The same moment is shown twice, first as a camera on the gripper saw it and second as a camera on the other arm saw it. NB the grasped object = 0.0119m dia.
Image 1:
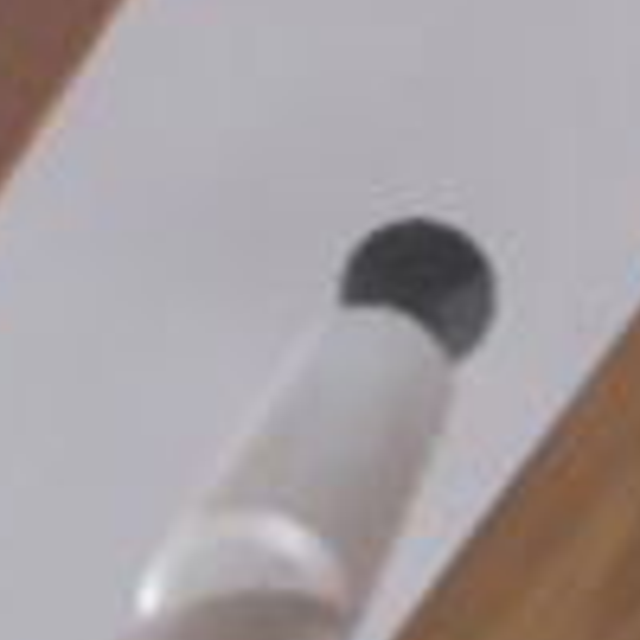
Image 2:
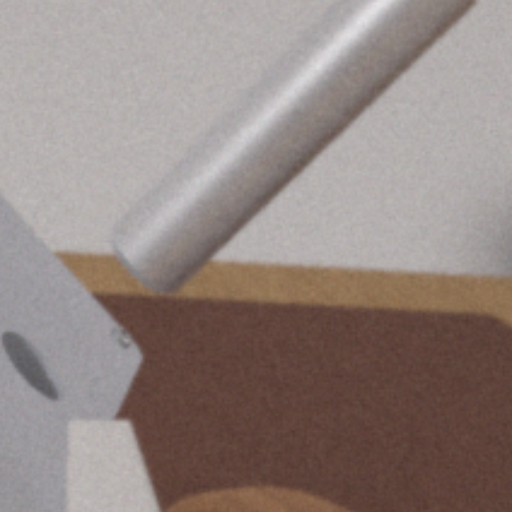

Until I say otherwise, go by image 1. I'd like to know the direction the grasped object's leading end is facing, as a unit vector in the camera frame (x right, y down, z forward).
[0.14, -0.35, 0.92]
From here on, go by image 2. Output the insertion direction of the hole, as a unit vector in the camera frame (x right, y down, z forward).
[-0.73, 0.61, 0.31]
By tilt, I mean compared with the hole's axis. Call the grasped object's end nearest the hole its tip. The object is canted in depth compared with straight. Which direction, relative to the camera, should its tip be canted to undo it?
Toward the camera
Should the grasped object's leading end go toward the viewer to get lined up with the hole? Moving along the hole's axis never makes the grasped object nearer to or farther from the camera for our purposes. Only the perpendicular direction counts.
No
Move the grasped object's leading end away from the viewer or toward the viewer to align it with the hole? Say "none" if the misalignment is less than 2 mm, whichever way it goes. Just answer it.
Away
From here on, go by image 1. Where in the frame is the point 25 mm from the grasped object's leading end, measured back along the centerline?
(317, 485)
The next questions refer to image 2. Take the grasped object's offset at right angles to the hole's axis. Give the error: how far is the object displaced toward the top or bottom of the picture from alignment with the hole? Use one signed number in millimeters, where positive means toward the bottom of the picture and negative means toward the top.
-1.0 mm
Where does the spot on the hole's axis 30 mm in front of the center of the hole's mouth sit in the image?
(199, 223)
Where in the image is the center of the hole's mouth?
(33, 365)
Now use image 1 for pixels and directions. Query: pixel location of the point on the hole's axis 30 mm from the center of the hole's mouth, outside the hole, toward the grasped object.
(402, 397)
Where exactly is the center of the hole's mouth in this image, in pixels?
(417, 297)
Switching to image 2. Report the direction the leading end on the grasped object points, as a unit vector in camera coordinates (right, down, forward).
[-0.67, 0.65, 0.36]
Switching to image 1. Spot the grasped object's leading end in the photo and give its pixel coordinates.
(371, 384)
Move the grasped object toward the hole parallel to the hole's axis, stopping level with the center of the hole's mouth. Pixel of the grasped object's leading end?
(385, 316)
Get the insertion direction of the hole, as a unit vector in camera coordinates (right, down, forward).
[0.06, -0.36, 0.93]
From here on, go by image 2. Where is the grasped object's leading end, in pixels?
(138, 266)
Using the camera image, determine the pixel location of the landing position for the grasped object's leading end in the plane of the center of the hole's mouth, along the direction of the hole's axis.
(23, 364)
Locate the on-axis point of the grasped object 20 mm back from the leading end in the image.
(249, 155)
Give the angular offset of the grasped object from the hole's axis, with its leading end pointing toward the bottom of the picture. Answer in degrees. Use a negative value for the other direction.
4
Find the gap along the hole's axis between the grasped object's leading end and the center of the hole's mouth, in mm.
20.8 mm
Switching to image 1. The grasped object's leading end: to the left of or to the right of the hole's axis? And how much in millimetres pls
Left, 2.5 mm
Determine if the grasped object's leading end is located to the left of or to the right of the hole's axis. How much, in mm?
Left, 2.5 mm
